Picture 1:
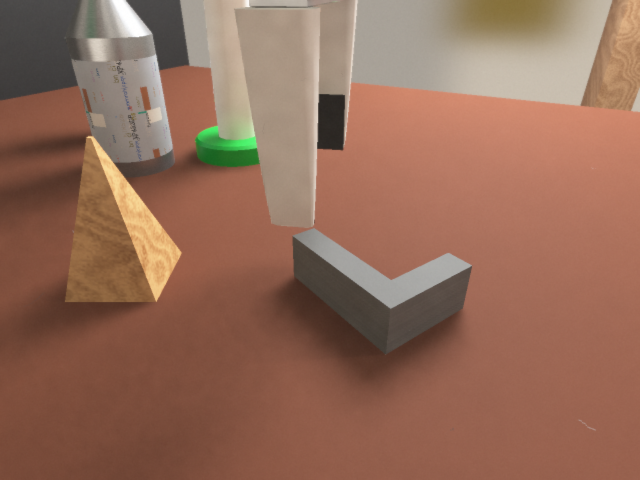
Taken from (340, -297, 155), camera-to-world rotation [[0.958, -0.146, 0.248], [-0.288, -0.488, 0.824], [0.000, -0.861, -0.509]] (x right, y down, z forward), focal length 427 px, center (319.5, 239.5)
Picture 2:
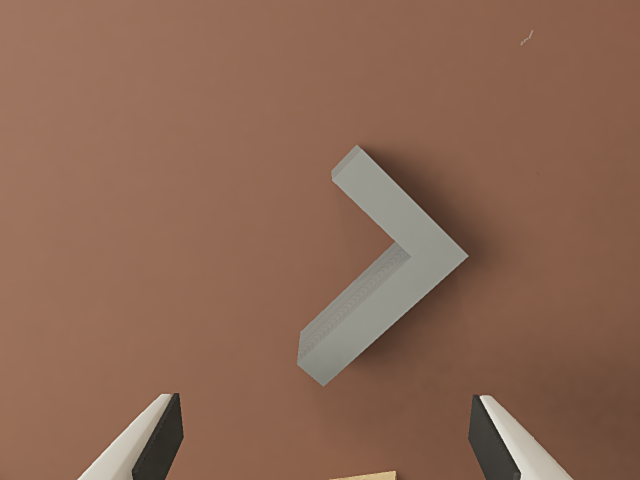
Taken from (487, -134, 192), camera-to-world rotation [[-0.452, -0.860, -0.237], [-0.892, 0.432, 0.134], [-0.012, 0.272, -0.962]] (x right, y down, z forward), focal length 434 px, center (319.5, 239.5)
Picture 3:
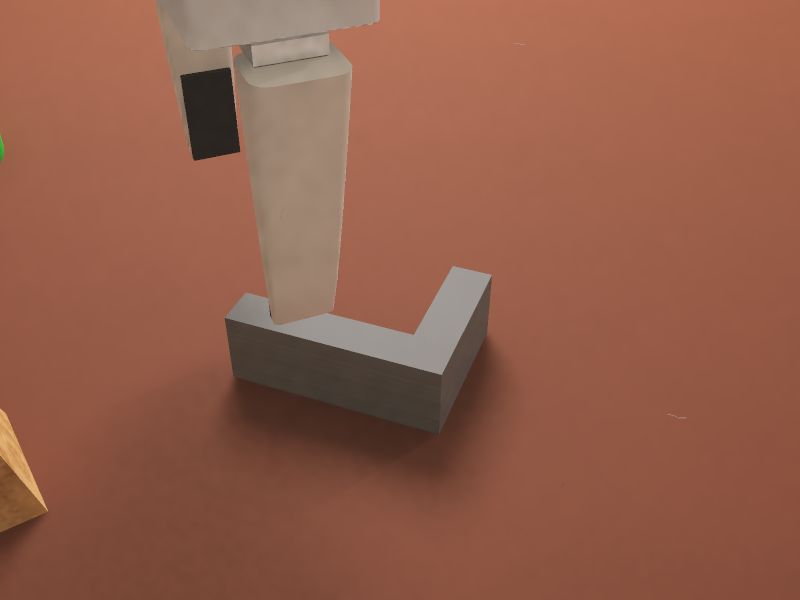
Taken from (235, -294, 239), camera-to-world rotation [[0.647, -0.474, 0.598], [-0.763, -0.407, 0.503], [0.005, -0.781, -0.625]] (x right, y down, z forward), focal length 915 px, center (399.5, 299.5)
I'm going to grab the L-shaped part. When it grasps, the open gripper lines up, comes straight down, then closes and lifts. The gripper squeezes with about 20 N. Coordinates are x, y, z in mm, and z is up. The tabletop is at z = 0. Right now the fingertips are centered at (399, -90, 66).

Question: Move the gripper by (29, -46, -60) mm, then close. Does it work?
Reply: Yes
